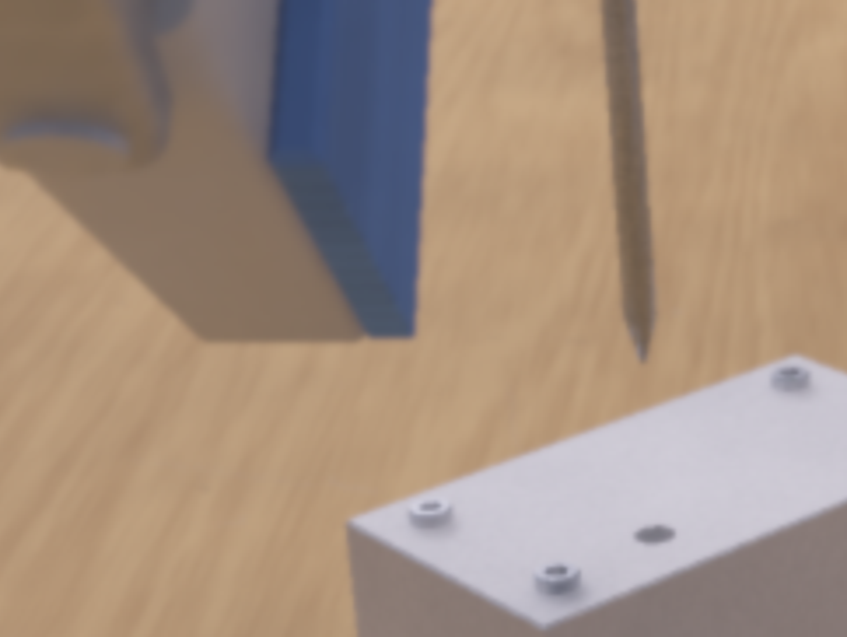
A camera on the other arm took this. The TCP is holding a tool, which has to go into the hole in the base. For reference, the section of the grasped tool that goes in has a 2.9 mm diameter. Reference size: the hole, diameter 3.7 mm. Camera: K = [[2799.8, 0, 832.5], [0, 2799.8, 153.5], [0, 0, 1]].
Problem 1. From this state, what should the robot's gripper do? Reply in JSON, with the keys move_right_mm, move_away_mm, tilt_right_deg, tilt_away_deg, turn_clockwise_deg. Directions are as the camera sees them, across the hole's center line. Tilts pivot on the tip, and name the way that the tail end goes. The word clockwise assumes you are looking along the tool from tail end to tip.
{"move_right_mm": 0.0, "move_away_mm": 0.0, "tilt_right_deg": 0, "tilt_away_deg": 0, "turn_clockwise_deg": 0}
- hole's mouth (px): (655, 534)
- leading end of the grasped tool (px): (643, 363)
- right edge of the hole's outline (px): (676, 533)
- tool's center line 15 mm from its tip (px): (631, 196)
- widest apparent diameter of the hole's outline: 43 px
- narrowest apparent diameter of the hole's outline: 18 px
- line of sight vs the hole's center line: 64.9°
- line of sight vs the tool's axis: 68.4°
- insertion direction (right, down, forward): [0.04, 0.95, 0.30]
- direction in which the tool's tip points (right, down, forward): [0.04, 0.95, 0.30]
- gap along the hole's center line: 16.0 mm
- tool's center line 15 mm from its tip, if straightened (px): (631, 196)
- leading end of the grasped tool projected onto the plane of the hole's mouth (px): (655, 534)
